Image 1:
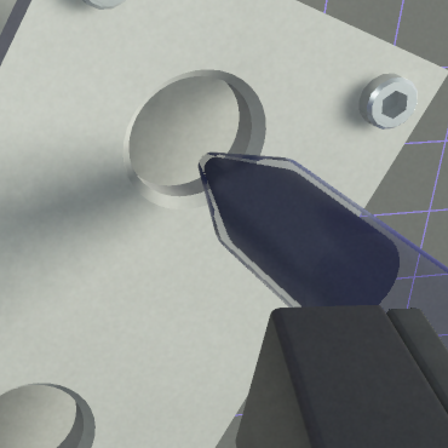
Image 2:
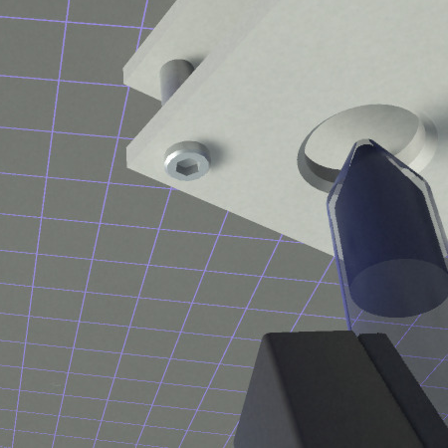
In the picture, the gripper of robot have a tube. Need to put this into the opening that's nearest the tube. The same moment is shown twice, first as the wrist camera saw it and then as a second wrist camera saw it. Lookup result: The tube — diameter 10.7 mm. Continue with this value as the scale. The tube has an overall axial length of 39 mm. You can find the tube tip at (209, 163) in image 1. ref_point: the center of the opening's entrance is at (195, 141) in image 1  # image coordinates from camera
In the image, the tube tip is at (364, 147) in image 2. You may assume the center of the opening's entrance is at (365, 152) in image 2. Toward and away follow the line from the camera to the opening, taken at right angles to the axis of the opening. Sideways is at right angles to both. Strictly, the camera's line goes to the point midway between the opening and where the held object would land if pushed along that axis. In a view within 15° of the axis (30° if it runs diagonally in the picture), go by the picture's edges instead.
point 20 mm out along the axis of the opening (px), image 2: (411, 282)
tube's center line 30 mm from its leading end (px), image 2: (414, 351)
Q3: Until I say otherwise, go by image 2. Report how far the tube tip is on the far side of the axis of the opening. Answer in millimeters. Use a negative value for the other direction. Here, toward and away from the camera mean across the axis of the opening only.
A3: -2
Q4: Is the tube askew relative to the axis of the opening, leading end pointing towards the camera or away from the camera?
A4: away
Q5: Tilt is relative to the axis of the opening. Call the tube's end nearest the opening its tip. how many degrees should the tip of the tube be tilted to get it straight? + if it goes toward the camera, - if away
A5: +5°
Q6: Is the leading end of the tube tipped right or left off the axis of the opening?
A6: right
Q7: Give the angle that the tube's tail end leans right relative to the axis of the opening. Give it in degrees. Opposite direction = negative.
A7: -3
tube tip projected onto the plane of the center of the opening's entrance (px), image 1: (203, 158)
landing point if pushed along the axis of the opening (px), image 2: (361, 139)
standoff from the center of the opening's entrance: 1 mm
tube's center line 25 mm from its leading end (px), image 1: (374, 297)
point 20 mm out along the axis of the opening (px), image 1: (297, 229)
